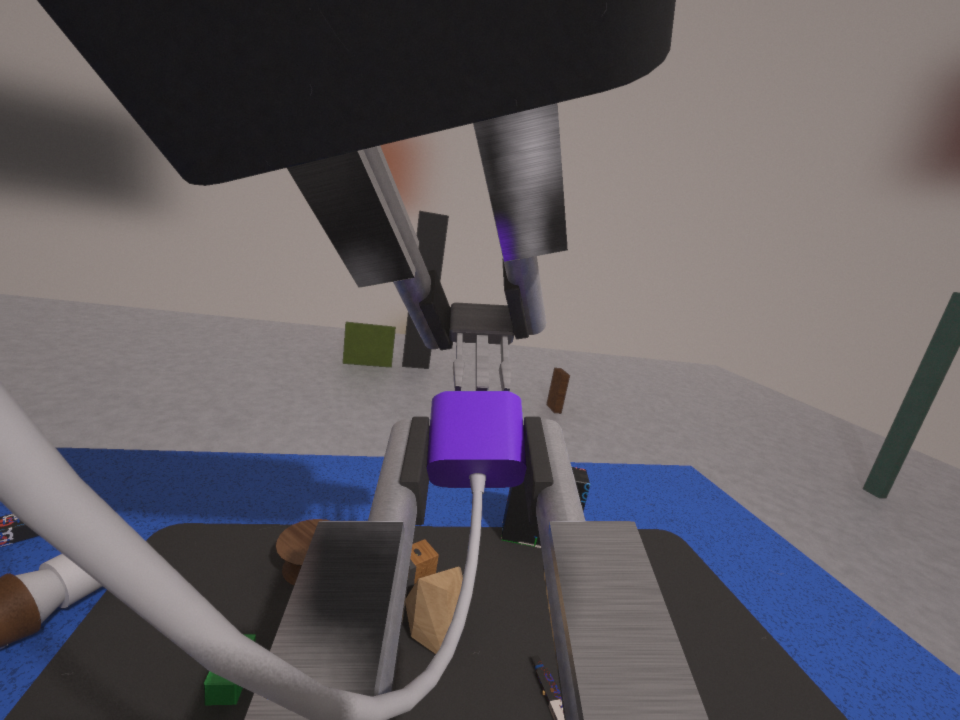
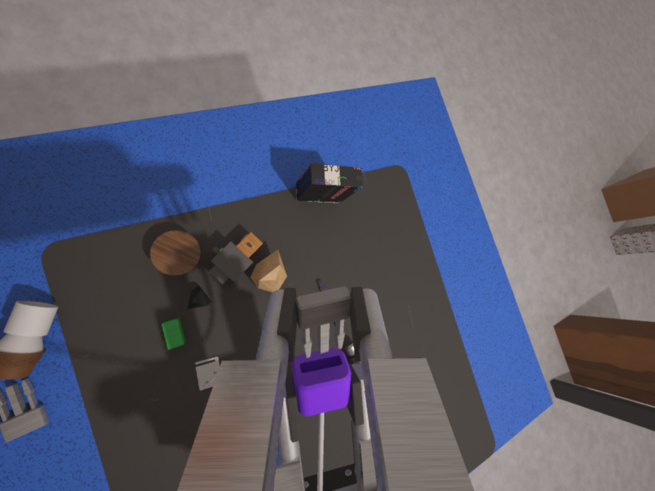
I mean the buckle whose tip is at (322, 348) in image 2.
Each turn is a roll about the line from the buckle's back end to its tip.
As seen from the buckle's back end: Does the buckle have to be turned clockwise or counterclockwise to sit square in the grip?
Clockwise
